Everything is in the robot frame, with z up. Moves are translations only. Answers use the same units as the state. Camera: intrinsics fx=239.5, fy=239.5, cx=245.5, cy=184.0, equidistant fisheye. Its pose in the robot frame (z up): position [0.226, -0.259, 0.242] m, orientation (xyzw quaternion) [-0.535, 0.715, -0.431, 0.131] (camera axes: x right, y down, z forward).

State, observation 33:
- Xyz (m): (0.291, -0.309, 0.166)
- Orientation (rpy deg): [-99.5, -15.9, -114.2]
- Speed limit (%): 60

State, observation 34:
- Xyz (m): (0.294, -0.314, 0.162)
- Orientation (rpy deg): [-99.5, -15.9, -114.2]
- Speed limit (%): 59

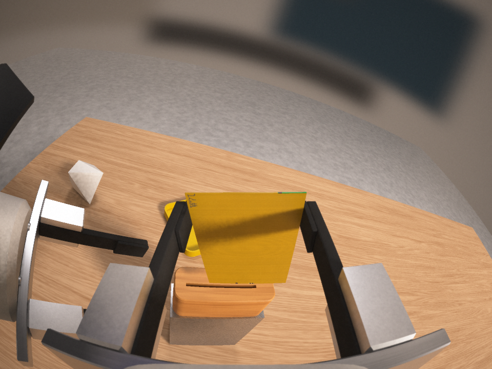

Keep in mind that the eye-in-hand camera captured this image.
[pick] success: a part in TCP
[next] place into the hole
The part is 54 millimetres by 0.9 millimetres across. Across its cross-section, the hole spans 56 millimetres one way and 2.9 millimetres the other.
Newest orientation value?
[-99.5, -15.9, -114.2]
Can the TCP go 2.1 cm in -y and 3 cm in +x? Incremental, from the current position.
(0.030, -0.021, 0.000)
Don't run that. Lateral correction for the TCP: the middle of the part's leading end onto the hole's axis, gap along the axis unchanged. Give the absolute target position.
(0.305, -0.303, 0.162)
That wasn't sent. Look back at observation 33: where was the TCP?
(0.291, -0.309, 0.166)
